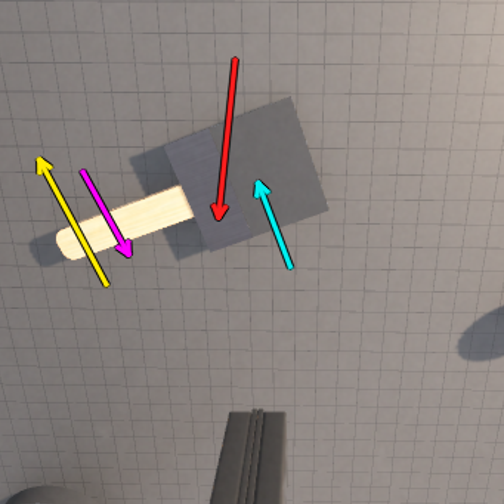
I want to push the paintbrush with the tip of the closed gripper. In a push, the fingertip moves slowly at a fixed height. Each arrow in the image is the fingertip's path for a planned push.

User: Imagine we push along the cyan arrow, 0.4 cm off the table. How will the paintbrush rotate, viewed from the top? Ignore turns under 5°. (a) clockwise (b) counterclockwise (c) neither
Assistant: b
